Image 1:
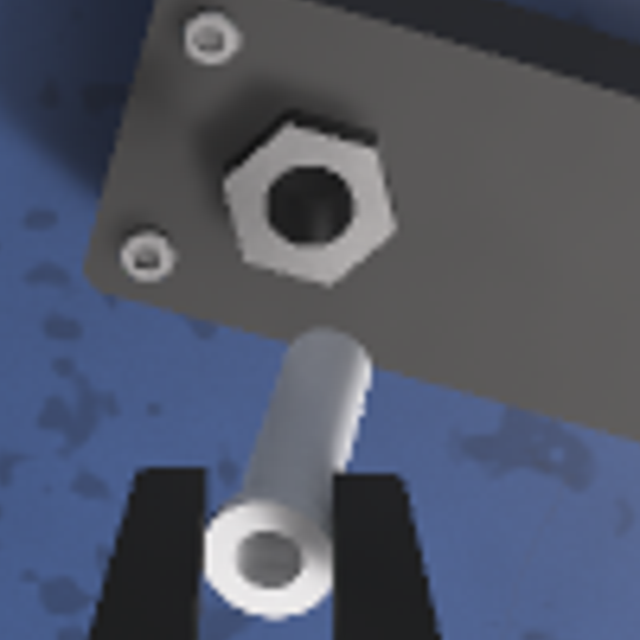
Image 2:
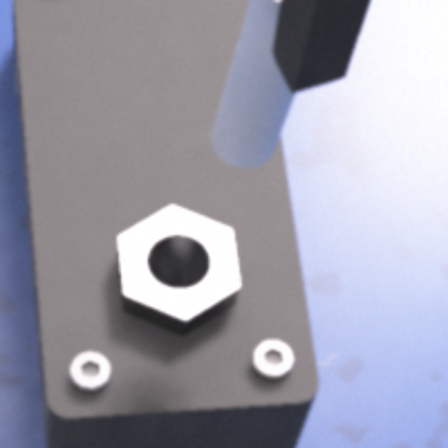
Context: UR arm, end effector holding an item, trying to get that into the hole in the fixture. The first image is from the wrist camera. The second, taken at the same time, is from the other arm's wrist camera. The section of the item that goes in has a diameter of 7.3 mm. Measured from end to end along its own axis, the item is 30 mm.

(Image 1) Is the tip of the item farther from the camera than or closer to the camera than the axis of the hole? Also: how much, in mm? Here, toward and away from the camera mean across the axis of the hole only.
Farther, 6.9 mm
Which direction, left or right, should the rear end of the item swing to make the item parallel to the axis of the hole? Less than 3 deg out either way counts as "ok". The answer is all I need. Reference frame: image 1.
Right
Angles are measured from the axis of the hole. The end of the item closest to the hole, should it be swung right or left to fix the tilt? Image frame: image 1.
It should be swung left.
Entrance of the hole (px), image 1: (309, 206)
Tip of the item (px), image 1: (327, 368)
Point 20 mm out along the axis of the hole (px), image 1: (301, 304)
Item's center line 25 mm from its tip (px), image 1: (279, 525)
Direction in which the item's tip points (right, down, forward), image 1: [0.17, -0.55, 0.82]
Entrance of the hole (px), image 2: (178, 261)
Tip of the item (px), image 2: (243, 138)
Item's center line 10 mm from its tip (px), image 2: (261, 86)
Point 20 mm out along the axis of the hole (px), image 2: (194, 158)
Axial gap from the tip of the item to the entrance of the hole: 17.6 mm
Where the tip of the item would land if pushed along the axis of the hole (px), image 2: (225, 230)
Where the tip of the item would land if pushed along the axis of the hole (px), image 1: (332, 277)
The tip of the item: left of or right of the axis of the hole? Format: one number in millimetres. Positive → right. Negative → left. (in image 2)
5.0
